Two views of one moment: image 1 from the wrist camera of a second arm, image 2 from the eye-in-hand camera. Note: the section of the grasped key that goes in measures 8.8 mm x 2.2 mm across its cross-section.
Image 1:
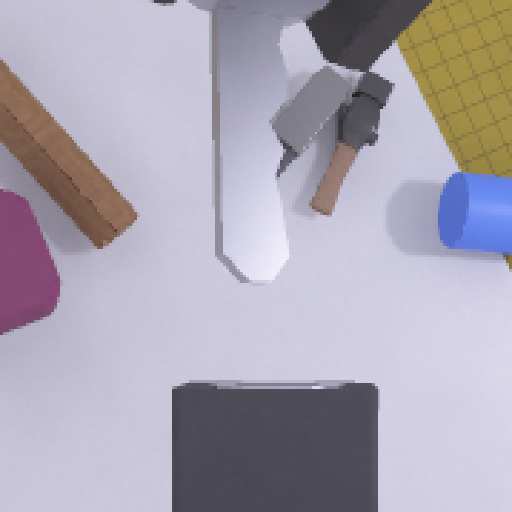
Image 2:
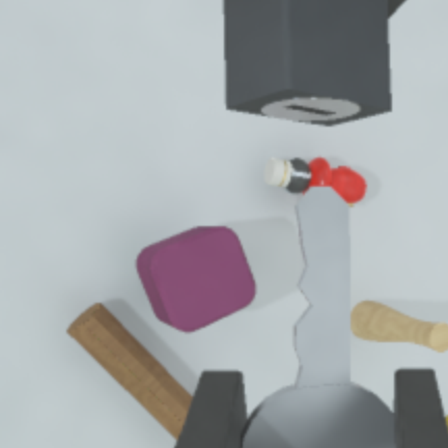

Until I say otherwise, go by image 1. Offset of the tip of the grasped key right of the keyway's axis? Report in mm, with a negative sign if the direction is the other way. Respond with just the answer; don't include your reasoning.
-2.5
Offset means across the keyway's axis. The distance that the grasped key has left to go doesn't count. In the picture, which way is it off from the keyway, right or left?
left
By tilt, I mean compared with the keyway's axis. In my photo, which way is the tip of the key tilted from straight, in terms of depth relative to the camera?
Toward the camera
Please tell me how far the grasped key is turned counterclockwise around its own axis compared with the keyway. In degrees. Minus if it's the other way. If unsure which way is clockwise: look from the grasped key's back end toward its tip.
30
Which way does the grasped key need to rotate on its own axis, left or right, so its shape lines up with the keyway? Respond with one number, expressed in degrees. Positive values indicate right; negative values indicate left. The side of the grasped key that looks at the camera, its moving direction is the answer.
-30
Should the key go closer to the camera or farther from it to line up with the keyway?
Closer
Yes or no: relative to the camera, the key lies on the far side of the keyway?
Yes
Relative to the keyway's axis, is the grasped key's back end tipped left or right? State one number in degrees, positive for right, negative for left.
-1
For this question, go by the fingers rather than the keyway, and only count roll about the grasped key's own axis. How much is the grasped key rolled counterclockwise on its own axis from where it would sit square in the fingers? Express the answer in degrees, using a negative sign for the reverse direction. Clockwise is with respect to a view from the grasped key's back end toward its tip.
-15
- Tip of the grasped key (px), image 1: (256, 282)
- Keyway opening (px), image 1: (278, 385)
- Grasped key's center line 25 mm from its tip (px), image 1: (250, 62)
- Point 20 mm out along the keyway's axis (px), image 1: (278, 204)
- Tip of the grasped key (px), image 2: (320, 187)
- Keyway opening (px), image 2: (311, 110)
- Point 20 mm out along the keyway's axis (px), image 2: (315, 242)
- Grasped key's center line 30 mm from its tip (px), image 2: (320, 382)
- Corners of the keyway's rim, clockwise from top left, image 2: (282, 107), (293, 104), (338, 112), (327, 115)
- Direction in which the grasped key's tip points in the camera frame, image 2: [0.00, -1.00, 0.01]
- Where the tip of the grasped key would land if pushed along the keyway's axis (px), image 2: (317, 113)
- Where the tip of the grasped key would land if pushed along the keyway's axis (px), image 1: (256, 384)
